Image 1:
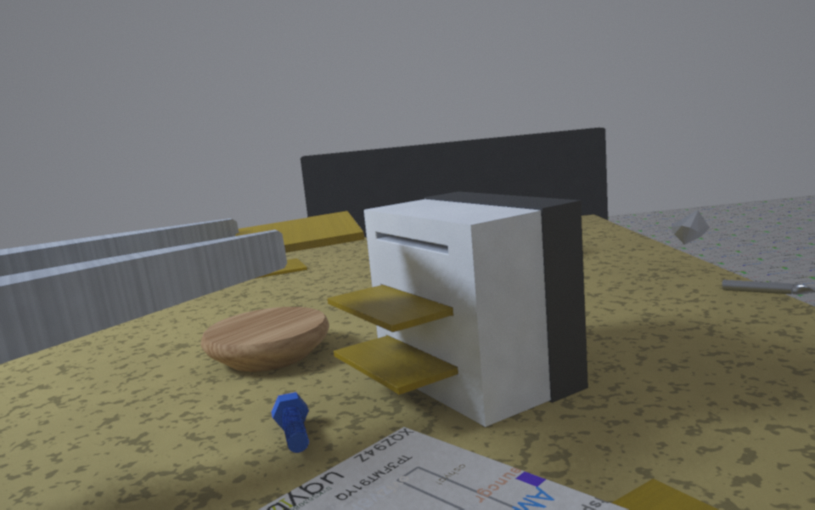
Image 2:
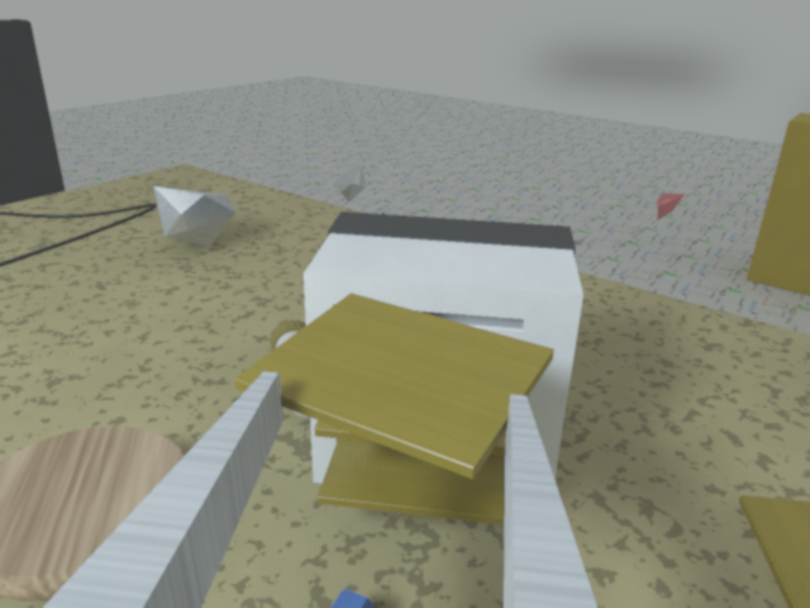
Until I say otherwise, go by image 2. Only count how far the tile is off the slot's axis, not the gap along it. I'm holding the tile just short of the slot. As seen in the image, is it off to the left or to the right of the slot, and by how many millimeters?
To the right, 5.1 mm
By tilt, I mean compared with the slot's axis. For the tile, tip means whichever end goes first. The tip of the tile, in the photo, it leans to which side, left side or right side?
right
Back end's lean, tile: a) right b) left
b
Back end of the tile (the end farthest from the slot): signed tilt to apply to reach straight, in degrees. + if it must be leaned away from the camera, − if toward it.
-6°
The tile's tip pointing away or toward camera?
toward
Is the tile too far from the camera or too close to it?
Too close to the camera, by 13.4 mm.
